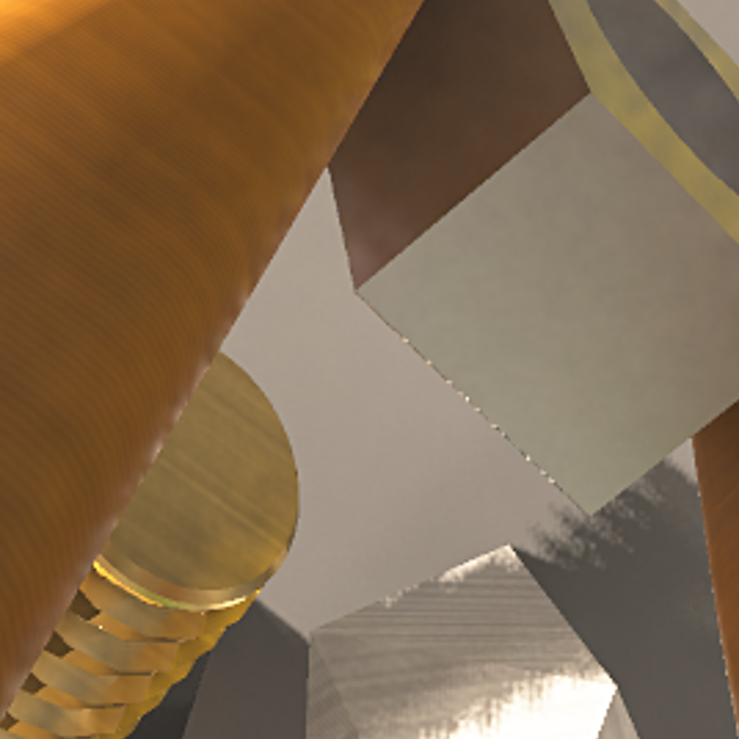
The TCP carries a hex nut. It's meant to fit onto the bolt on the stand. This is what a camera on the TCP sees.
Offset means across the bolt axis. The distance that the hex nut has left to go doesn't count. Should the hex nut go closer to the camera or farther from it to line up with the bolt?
Closer
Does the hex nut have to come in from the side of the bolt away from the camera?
Yes
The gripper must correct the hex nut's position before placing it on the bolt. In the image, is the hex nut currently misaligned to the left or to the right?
To the right
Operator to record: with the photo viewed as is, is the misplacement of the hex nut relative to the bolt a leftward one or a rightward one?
Rightward
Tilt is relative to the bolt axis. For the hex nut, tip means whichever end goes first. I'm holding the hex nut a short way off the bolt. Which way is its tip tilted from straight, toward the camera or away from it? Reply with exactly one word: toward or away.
toward
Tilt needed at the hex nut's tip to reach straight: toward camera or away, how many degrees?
Away, 3°
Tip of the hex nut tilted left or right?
Left
